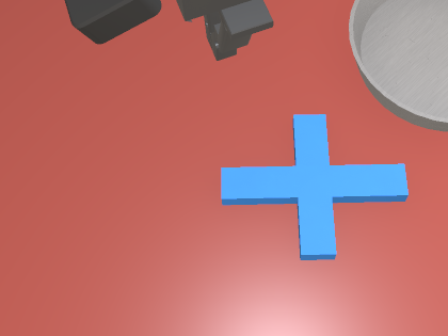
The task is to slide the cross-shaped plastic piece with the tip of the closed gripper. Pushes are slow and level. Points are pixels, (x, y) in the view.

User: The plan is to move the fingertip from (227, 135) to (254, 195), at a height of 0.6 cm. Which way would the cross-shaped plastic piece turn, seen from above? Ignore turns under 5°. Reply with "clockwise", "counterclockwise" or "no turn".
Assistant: counterclockwise
